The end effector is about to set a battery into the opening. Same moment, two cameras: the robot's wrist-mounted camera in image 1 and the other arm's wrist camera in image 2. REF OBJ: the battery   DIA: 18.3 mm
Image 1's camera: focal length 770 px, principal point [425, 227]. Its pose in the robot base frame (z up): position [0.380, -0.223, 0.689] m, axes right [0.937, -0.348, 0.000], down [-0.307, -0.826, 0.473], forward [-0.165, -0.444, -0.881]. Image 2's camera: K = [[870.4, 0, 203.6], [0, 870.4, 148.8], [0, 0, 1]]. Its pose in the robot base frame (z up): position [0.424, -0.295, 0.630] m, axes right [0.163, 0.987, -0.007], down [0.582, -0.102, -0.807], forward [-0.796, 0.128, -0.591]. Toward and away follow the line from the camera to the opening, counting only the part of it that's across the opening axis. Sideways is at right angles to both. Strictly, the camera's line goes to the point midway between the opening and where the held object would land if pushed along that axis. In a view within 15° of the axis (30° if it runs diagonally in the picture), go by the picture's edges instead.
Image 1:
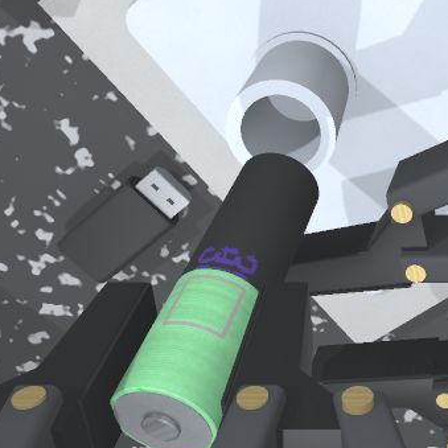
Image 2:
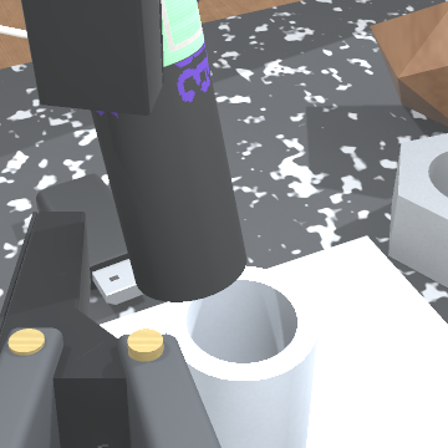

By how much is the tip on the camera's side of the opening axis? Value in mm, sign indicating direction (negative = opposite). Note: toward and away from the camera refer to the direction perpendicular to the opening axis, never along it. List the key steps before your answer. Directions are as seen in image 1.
Image 1: tip at [280, 185], opening at [280, 133]
Image 2: tip at [191, 270], opening at [241, 319]
Let g be the gap along the axis, d the offset away from image 1's camera, and s the offset to the right in image 1
s ≈ 4.4 mm
In image 1 it looks 10.7 mm out along the axis: 0.4 g + 0.92 d - 0.03 s = 10.7
In image 2 it looks 7.5 mm out along the axis: 0.68 g + 0.4 d - 0.61 s = 7.5
Solving: g = 10.8 mm, d = 7.1 mm
Answer: -7.1
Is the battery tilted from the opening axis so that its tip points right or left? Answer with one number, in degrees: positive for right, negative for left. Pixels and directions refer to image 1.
3
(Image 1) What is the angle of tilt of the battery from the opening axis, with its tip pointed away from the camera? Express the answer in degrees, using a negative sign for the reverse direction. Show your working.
Tip at [280, 185]
50 mm back along its center line: [197, 354]
If it were straight, that would be at [231, 310]
The difference has a component of 59.1 px farther from the camera
At about 4.61 px/mm, that's 59.1 / 4.61 = 12.8 mm
Its back end leans asin(12.8 / 50) = 15° that way, so its tip points closer to the camera
Answer: -15
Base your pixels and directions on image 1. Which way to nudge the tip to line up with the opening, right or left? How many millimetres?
Left, 4.4 mm
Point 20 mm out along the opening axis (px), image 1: [265, 167]
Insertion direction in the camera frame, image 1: [0.00, -0.47, 0.88]
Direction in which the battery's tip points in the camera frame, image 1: [0.15, -0.64, 0.75]
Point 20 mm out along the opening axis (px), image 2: [244, 229]
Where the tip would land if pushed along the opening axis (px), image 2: [192, 316]
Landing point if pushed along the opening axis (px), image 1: [287, 165]
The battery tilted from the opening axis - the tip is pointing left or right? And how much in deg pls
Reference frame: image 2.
Right, 10°
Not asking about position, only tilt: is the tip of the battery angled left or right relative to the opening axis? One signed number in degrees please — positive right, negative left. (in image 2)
10
